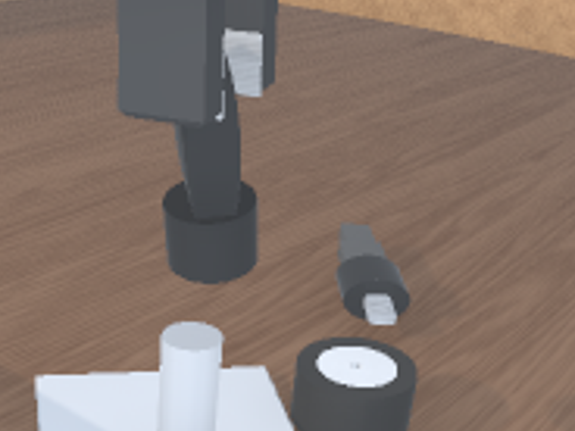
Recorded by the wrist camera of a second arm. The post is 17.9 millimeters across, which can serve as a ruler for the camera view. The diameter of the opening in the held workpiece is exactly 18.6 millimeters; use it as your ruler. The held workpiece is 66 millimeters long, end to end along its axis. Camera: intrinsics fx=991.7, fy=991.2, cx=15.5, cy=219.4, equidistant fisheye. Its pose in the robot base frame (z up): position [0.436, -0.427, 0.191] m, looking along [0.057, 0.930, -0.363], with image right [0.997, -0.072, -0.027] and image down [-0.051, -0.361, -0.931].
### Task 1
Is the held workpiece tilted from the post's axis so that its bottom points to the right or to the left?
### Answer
right

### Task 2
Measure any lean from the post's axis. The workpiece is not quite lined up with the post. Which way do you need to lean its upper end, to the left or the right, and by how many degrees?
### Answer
To the right, 5°

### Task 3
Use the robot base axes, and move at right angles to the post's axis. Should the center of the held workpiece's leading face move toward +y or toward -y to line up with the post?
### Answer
-y

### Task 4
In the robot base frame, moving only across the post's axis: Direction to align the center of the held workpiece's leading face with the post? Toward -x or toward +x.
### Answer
-x

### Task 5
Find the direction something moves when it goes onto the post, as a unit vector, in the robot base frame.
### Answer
[0.00, 0.00, -1.00]

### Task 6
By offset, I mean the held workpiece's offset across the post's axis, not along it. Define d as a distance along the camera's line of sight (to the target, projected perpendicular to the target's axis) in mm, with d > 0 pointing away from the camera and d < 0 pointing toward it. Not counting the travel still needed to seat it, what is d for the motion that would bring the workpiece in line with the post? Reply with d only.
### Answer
-12.8

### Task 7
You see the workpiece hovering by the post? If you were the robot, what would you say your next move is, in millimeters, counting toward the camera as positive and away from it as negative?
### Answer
+12.8 mm

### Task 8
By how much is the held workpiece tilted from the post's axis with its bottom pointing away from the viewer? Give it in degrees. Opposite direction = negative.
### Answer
11

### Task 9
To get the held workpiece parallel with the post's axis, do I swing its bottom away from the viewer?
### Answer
no

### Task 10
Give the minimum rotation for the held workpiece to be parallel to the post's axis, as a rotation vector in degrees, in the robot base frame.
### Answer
[-9, 8, 0]

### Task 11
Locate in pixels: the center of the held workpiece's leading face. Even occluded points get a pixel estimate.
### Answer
x=212, y=257

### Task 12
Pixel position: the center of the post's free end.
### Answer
x=192, y=335

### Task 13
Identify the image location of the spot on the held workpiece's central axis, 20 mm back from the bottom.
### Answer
x=209, y=199

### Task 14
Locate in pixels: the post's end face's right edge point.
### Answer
x=222, y=337

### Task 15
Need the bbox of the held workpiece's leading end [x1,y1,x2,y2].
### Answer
[167, 233, 258, 284]

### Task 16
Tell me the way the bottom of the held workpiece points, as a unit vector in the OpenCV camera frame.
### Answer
[0.15, 0.85, 0.51]

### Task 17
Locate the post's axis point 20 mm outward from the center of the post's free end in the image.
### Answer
x=195, y=273

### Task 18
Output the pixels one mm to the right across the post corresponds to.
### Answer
3.4

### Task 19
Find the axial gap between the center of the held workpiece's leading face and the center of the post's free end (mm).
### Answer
19.4

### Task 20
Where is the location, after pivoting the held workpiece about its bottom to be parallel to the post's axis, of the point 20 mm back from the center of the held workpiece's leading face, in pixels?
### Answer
x=216, y=193

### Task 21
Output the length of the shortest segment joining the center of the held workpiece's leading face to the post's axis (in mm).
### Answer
13.6
